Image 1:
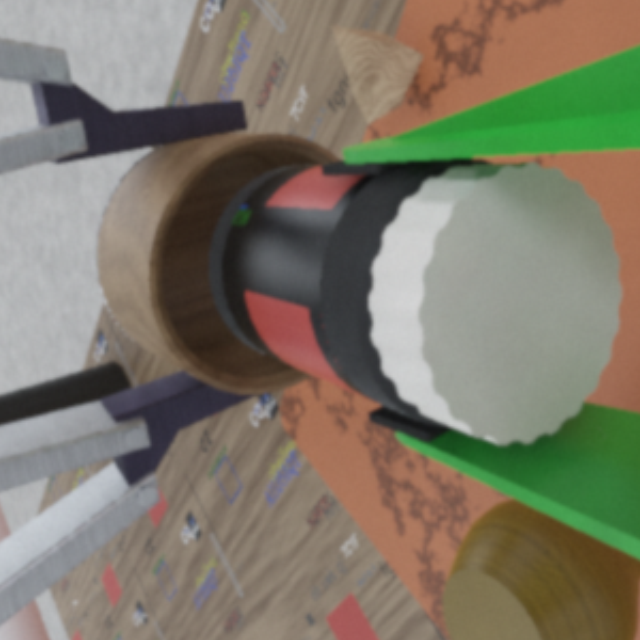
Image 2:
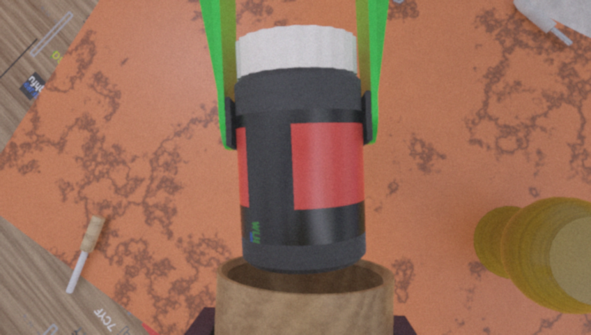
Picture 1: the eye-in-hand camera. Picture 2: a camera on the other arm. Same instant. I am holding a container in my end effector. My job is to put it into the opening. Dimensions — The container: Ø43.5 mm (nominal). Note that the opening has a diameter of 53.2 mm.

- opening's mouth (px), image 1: (275, 264)
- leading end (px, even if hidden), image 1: (296, 260)
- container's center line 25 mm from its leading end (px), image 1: (354, 271)
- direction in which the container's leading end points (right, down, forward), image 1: [-0.56, -0.01, 0.83]
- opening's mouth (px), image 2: (305, 268)
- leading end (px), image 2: (304, 255)
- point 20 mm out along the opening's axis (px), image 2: (306, 210)
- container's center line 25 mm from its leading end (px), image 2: (301, 185)
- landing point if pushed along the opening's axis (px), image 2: (304, 266)
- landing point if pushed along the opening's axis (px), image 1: (287, 258)
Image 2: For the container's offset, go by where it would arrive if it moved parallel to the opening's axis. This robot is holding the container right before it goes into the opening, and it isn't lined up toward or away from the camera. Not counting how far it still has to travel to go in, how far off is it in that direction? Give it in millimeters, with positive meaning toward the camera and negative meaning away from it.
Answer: -3.4 mm
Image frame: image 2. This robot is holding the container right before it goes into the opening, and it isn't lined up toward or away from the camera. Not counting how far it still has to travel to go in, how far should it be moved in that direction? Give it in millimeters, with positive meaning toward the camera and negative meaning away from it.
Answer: +3.4 mm
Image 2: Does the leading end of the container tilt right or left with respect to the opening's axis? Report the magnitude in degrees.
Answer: 4.1° right
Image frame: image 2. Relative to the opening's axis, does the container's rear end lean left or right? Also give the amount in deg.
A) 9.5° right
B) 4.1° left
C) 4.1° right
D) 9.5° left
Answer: B
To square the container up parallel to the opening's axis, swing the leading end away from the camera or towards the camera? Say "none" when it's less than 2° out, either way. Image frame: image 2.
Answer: towards
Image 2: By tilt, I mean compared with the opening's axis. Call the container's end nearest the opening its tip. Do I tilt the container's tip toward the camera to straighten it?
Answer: Yes.
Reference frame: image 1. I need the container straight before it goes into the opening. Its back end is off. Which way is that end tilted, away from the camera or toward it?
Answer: Toward the camera.
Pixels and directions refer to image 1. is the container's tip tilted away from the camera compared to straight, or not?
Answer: yes
